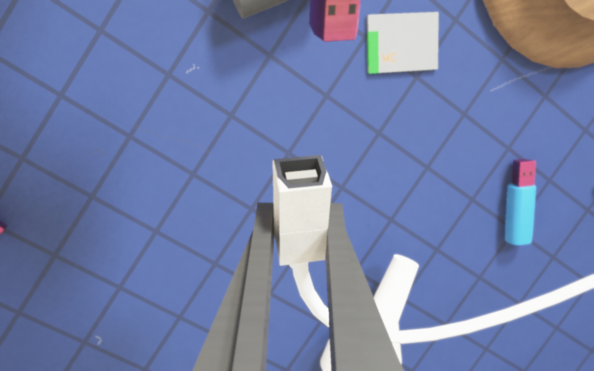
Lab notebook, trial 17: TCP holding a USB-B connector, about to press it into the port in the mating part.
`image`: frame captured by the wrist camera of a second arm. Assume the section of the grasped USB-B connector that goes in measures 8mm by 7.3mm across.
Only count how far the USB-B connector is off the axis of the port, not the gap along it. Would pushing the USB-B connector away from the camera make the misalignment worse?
Yes

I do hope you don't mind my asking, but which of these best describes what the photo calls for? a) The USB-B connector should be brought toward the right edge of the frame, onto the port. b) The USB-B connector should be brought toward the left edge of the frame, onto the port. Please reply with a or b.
b

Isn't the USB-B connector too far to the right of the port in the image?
Yes

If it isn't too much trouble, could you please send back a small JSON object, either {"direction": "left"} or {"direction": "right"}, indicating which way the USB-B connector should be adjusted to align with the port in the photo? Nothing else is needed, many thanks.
{"direction": "left"}
